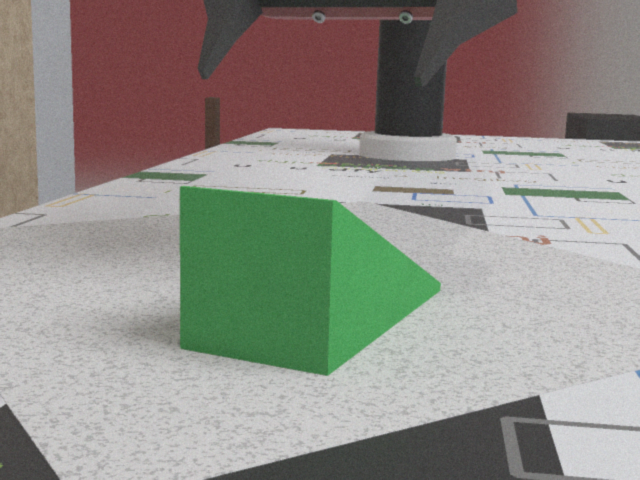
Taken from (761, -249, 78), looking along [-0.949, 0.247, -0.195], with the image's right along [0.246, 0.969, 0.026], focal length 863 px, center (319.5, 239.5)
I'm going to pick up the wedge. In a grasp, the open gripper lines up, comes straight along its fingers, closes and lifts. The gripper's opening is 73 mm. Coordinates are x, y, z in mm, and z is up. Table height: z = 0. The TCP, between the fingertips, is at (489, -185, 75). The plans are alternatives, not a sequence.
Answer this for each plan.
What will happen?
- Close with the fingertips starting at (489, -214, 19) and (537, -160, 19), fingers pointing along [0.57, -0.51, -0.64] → It's held firmly, and lifts cleanly.
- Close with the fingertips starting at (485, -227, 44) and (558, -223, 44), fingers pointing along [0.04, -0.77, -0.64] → It slips out of the fingers as they lift.
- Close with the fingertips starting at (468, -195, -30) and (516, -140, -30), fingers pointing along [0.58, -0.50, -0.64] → A finger hits the table on the way in.
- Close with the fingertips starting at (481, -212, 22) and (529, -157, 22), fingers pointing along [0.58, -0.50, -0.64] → It's held firmly, and lifts cleanly.
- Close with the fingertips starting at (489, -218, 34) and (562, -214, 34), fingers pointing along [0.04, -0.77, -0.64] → It slips out of the fingers as they lift.
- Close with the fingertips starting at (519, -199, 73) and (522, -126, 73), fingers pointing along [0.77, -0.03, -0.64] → The fingers miss it, and close on air.
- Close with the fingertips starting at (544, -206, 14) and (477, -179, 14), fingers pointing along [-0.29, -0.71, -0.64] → A finger hits the wedge on the way in.
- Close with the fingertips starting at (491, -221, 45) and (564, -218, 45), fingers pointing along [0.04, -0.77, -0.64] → It slips out of the fingers as they lift.
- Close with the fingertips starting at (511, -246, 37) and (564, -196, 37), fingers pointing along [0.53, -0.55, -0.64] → It's held firmly, and lifts cleanly.
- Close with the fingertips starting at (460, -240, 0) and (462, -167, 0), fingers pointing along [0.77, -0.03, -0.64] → A finger hits the wedge on the way in.
